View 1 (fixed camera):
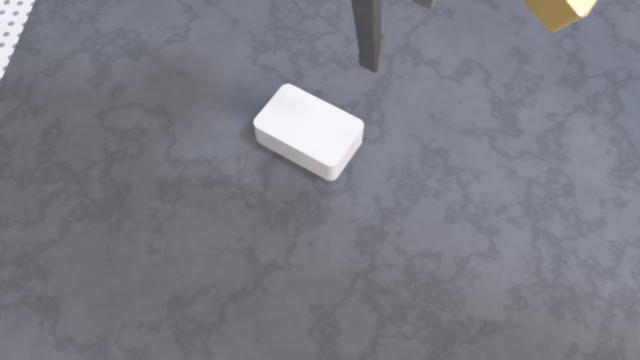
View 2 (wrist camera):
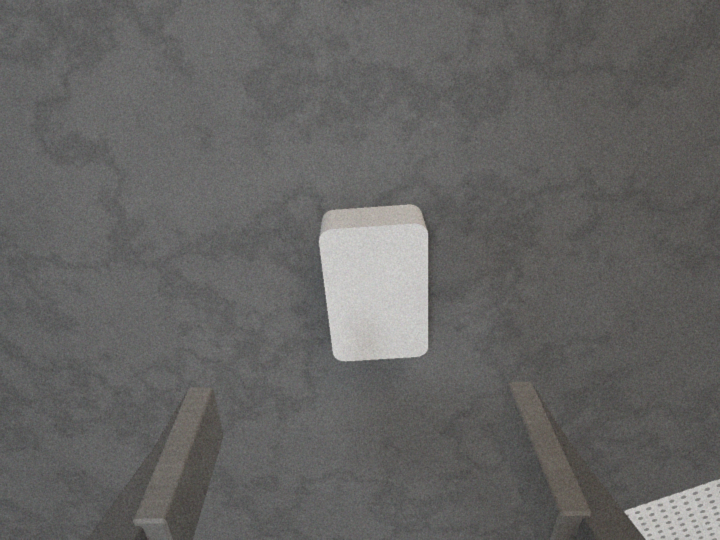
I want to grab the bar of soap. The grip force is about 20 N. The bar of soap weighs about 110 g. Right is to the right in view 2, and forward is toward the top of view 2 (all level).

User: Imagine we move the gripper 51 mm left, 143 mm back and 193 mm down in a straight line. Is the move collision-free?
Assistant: No.
